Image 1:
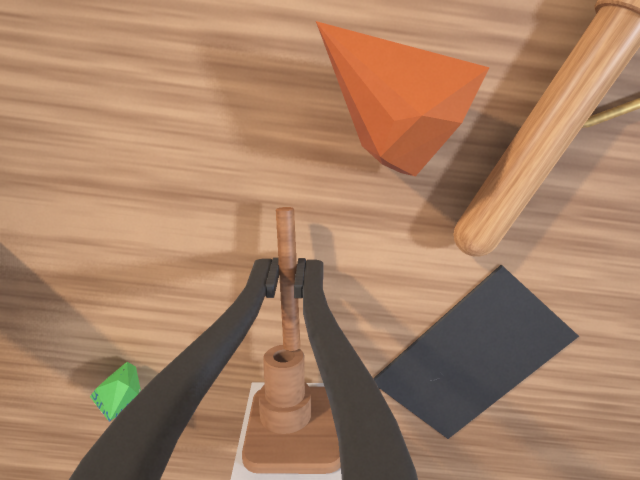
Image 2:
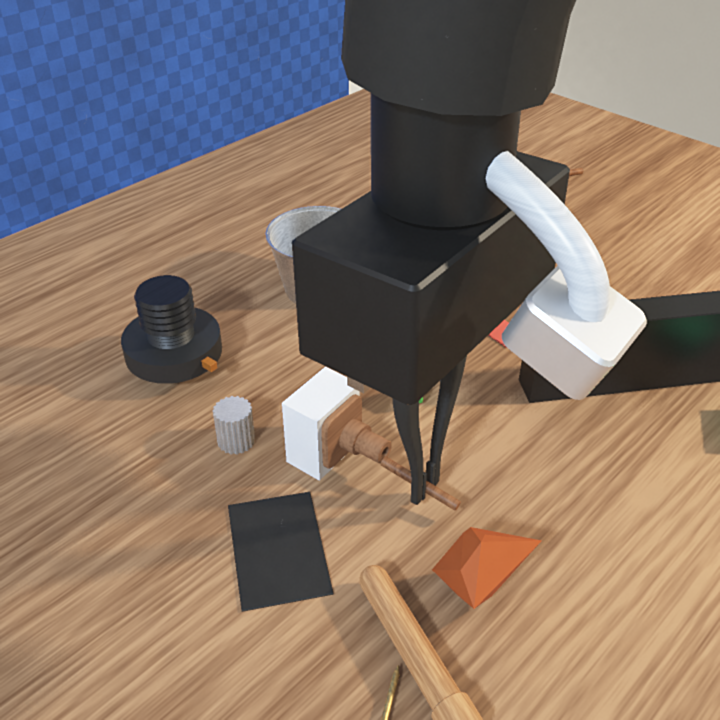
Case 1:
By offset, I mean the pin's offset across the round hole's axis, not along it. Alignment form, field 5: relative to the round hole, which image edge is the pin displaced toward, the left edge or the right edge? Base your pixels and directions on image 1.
Right edge
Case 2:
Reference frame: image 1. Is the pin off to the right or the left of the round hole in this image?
The right
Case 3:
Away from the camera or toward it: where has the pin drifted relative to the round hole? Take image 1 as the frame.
Away from it
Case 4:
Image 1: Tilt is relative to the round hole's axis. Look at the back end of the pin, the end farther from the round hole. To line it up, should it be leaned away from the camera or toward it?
Toward it
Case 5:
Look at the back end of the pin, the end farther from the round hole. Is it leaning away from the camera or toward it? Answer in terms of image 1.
Away
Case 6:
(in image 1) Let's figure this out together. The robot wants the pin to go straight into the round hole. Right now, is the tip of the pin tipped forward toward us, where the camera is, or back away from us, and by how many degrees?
Forward toward us, 8 degrees.
